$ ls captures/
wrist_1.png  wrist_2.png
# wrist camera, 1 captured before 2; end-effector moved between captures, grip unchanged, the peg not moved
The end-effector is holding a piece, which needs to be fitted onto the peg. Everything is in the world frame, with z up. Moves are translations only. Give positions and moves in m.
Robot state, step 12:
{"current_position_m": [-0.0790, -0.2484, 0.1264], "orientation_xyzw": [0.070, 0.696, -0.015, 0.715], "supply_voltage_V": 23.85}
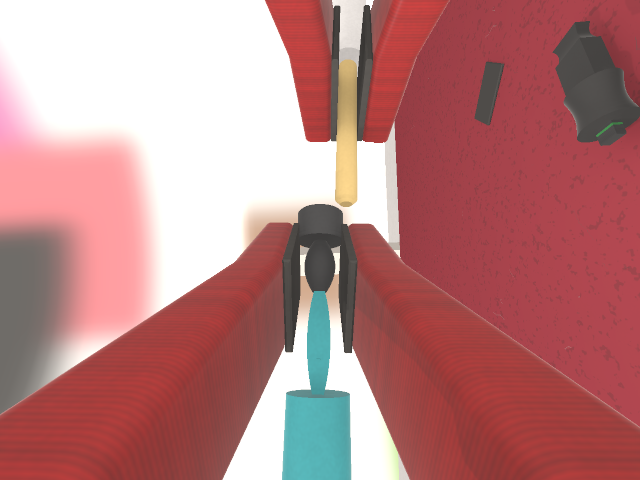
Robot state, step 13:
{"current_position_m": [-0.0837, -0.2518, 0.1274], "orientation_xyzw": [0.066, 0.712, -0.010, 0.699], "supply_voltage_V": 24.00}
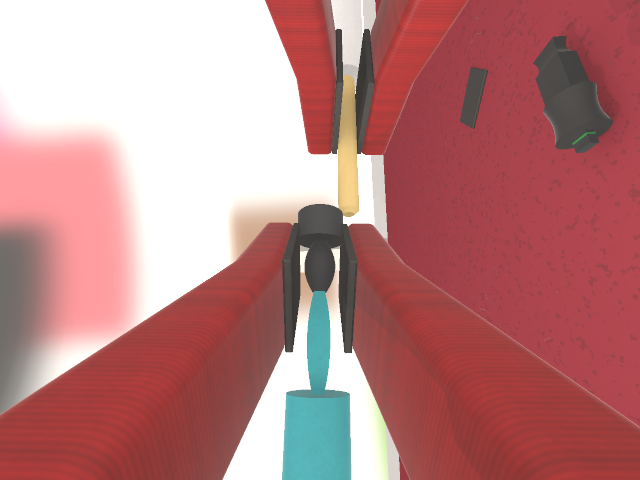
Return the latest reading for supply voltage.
24.00 V
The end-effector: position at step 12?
[-0.0790, -0.2484, 0.1264]
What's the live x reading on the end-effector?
-0.0837 m
